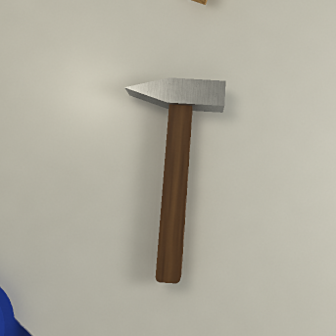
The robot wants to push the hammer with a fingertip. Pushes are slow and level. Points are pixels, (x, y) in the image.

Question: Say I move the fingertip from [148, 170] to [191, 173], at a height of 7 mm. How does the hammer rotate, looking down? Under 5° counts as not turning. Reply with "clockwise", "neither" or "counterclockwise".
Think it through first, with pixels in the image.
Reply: In the image, it goes mostly right.
The center of mass is at [184, 104].
The push's line passes below the center of mass.
Pushing right, below the center of mass, turns it counterclockwise.
Answer: counterclockwise
